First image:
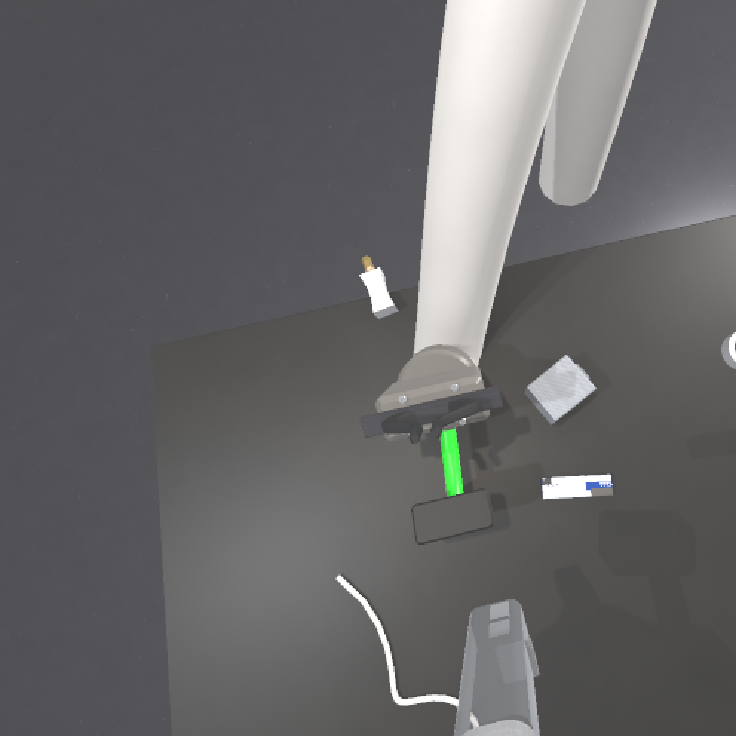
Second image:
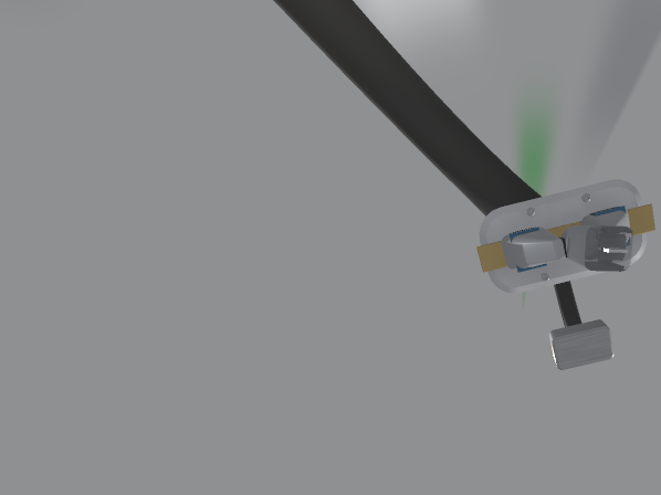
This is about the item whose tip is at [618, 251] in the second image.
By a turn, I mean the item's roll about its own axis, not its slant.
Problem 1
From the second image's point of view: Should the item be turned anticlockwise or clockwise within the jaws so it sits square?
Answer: anticlockwise
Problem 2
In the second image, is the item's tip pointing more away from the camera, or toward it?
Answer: toward
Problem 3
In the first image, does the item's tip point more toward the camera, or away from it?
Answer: away
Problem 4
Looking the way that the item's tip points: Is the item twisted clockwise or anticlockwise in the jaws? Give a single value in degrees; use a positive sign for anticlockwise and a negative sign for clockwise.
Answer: 15
